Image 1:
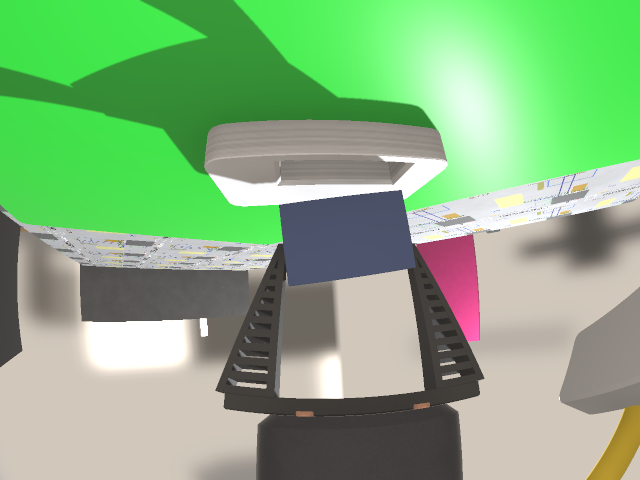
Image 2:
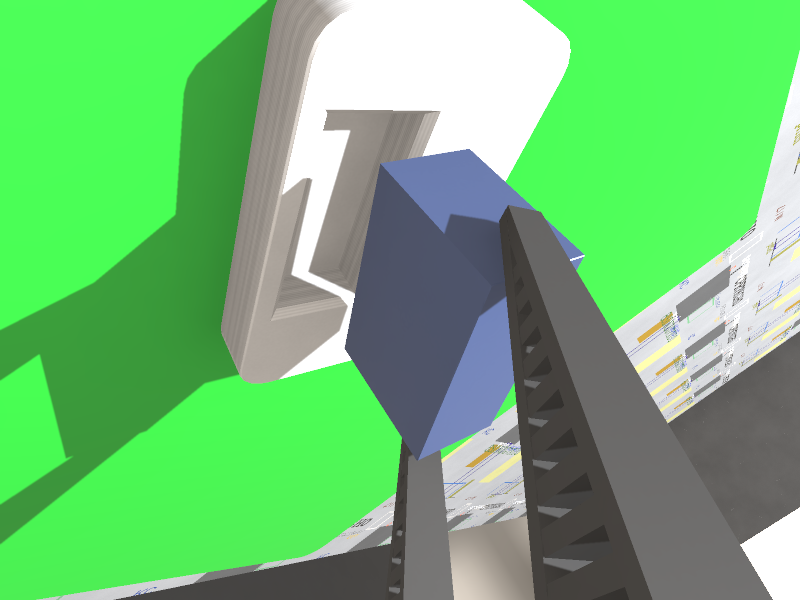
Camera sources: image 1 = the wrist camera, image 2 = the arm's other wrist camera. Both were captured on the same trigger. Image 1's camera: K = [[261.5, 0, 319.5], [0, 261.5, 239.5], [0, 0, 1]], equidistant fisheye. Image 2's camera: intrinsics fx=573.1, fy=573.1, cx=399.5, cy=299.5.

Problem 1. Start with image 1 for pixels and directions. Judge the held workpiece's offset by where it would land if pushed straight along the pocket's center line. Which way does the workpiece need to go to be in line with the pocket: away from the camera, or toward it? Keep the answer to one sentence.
It needs to go toward the camera.
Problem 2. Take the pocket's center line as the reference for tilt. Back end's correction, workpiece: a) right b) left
b
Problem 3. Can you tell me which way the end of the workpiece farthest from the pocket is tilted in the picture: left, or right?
Right
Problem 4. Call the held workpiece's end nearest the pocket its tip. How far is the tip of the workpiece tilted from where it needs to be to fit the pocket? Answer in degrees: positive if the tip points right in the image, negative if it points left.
-4.0°
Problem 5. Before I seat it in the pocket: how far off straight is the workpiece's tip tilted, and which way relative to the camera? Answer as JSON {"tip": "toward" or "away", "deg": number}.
{"tip": "toward", "deg": 1.6}
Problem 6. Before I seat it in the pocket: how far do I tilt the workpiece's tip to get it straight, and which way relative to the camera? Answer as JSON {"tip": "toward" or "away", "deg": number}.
{"tip": "away", "deg": 1.6}
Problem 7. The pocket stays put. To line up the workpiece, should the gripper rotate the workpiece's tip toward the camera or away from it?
Rotate the tip 1.6° away from the camera.
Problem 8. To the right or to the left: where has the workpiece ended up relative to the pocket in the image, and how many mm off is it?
To the left, 2.4 mm
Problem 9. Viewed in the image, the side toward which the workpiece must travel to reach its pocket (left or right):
Right
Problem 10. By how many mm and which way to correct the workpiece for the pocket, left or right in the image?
2.4 mm right
